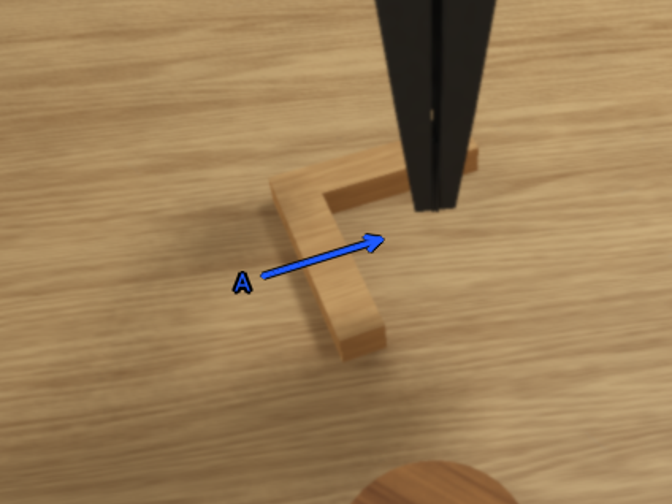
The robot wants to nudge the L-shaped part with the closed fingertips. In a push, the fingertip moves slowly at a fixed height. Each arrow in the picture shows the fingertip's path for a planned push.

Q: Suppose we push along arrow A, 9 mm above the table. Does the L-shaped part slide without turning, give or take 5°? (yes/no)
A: no
